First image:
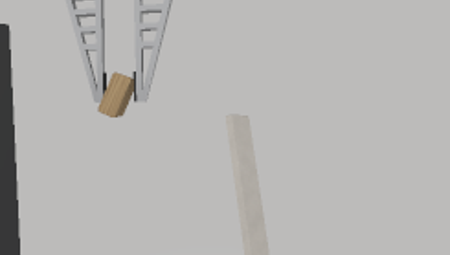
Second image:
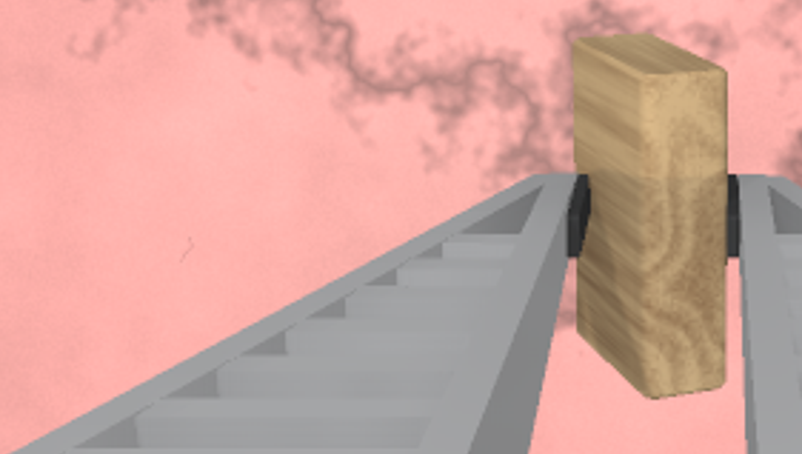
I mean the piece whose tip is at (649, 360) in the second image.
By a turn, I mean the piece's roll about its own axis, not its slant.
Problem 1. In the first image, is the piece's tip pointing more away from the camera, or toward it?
toward
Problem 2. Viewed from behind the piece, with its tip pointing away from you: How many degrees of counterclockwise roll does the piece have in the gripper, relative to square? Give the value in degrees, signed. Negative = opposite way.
23.5
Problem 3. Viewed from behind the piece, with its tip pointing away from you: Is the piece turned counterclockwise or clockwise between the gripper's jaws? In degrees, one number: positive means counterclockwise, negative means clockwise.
23.5
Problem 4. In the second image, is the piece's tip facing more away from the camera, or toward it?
away
